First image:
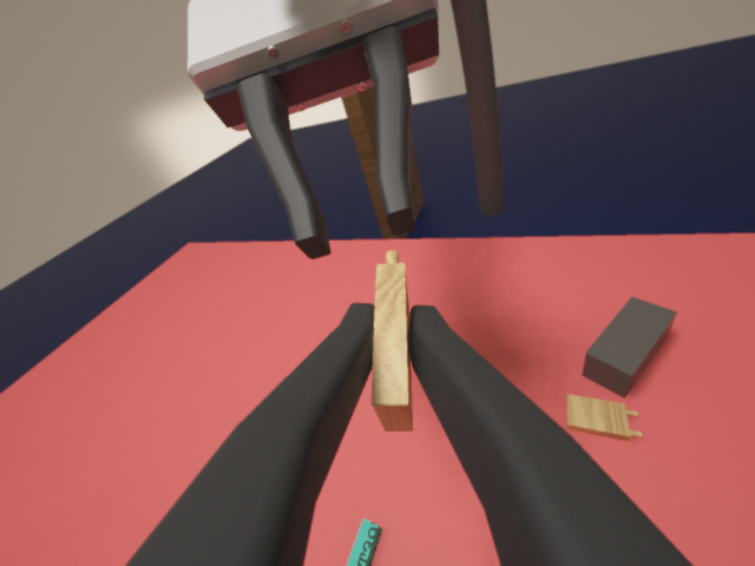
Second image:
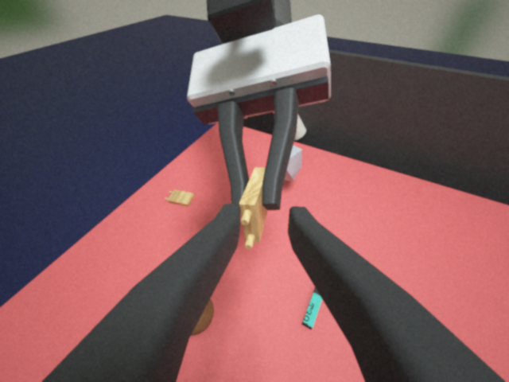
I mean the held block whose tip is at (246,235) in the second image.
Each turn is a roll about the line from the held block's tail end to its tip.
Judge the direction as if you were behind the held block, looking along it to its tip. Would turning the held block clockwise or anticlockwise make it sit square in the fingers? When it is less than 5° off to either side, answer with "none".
Clockwise
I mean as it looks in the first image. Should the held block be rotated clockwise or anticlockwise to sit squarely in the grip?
Clockwise
